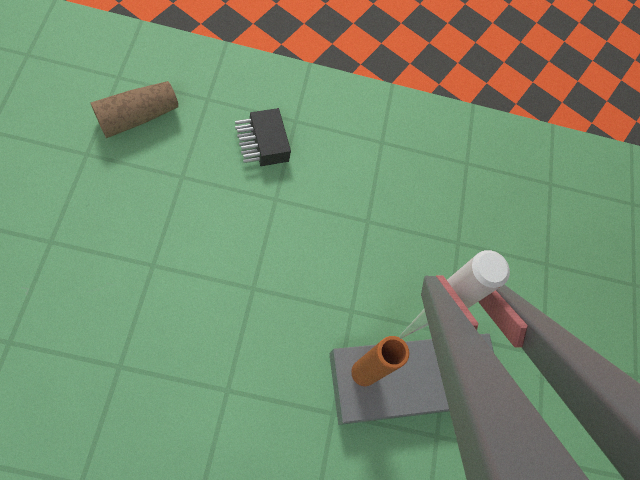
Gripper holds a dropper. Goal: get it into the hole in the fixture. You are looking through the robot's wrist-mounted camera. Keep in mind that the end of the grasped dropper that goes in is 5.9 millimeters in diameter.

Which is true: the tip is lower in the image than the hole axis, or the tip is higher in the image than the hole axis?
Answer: higher
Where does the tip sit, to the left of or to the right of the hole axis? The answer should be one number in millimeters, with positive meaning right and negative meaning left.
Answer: 0.2
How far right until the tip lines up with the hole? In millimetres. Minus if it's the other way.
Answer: -0.2
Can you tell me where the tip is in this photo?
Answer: (400, 337)
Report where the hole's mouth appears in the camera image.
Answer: (393, 351)
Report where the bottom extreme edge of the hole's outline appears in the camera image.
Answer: (394, 364)
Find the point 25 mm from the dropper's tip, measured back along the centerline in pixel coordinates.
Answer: (422, 320)
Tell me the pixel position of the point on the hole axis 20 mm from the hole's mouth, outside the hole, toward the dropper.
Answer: (409, 341)
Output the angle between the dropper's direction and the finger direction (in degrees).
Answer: 41 deg
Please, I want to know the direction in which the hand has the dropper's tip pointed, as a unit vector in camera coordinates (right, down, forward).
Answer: [-0.15, 0.37, 0.92]
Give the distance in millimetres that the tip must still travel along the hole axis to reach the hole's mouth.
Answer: 9.0 mm
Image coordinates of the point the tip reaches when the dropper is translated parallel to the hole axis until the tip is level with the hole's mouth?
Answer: (393, 342)
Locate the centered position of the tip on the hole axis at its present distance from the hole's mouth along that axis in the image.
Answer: (400, 347)
